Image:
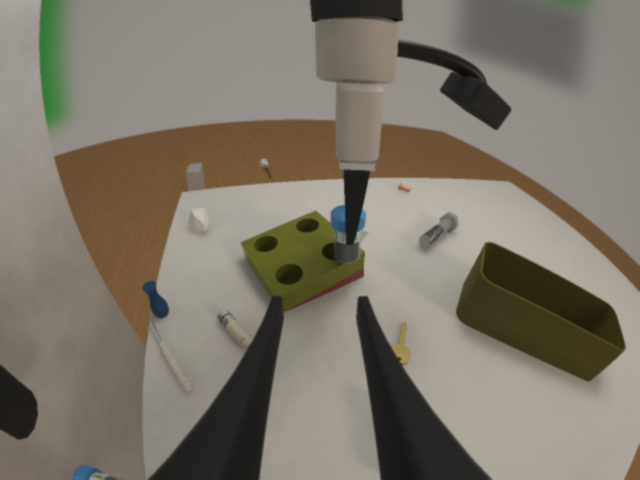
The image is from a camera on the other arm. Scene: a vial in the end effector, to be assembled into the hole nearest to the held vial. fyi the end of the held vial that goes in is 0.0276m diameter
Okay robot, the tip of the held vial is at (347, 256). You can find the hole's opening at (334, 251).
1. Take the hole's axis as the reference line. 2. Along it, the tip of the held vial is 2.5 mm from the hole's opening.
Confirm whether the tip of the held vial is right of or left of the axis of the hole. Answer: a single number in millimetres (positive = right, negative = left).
14

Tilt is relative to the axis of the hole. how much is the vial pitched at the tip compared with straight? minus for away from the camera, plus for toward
+5°

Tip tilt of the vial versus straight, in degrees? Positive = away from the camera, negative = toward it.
-5°

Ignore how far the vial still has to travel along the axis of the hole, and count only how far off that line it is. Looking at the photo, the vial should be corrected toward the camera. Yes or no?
No

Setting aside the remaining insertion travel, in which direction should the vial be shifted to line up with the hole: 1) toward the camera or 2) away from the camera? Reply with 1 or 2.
2
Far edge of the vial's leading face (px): (347, 249)
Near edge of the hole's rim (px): (334, 260)
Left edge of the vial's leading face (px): (335, 256)
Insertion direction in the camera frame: [0.05, 0.75, 0.66]
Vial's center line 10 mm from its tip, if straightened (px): (347, 249)
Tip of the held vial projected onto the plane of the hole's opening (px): (347, 258)
